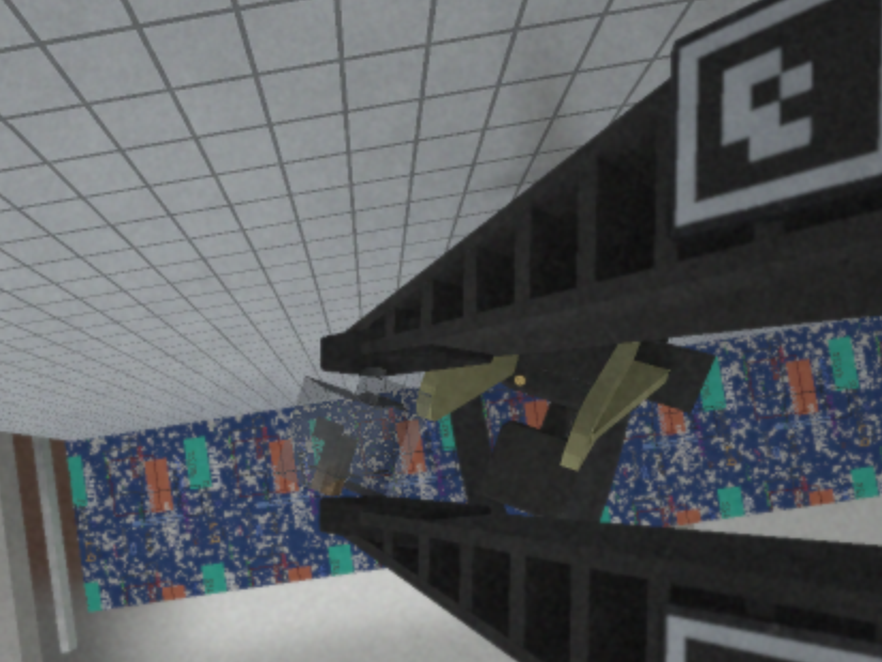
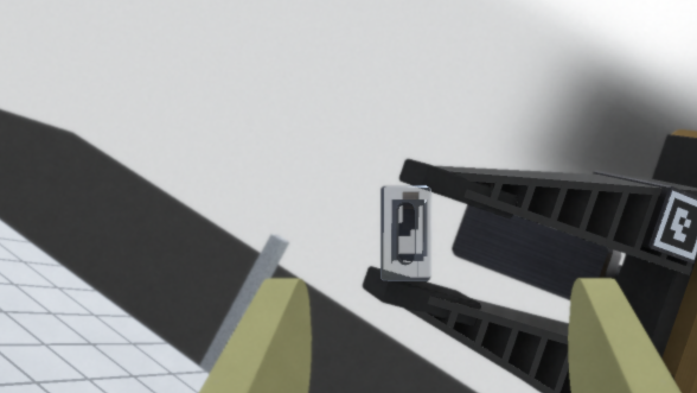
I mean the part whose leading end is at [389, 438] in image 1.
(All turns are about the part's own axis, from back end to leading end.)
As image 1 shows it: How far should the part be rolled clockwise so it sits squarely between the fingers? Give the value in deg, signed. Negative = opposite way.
-19
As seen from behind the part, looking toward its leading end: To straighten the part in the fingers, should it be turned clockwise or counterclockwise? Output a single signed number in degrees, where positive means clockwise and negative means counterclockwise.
-19
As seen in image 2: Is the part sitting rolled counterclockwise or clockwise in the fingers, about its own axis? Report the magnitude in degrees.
counterclockwise, 19°
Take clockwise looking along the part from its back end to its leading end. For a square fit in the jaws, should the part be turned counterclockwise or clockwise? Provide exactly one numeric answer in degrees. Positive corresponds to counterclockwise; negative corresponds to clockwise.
19
